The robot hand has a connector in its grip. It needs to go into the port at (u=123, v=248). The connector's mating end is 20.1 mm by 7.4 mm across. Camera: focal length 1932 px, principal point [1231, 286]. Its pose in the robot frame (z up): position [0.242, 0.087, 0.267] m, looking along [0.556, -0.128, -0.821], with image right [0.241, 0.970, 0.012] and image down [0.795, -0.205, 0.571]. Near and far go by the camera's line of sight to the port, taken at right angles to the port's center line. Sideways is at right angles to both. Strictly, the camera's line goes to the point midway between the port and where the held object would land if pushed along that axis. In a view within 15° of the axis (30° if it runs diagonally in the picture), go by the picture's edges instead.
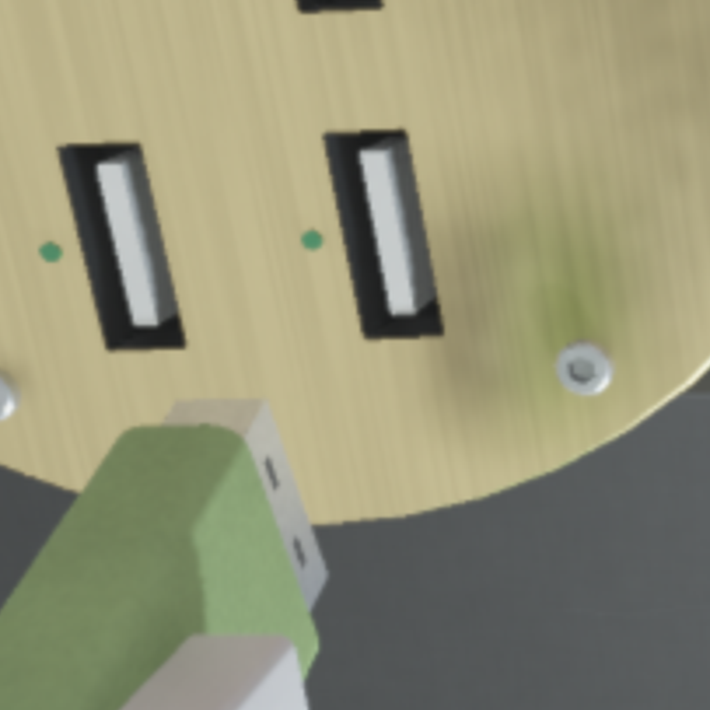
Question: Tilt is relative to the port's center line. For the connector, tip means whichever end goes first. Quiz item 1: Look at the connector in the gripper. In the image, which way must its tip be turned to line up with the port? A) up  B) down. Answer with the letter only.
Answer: B

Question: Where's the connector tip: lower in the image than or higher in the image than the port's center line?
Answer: Lower

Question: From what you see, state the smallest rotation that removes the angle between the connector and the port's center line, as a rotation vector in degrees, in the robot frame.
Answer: [-1, -17, 1]
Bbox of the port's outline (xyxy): [55, 140, 188, 352]

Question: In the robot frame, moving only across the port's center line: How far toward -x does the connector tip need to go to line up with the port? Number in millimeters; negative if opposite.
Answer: 19

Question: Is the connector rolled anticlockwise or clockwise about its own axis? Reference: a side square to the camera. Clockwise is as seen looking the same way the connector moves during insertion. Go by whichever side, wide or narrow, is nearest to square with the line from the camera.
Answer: Anticlockwise

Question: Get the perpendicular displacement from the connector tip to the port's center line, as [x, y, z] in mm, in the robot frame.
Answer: [-18.8, -17.3, -4.6]
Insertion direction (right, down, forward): [0.00, -0.31, 0.95]
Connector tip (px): [255, 489]
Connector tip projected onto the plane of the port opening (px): [368, 393]

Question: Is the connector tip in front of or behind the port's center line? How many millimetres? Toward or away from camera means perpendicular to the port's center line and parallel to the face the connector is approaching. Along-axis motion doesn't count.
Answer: In front, 10 mm

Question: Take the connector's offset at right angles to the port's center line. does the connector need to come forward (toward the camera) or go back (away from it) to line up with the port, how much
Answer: back, 10 mm
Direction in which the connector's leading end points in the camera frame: [-0.05, -0.56, 0.82]

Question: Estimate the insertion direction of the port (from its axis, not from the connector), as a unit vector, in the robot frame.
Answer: [0.28, -0.06, -0.96]
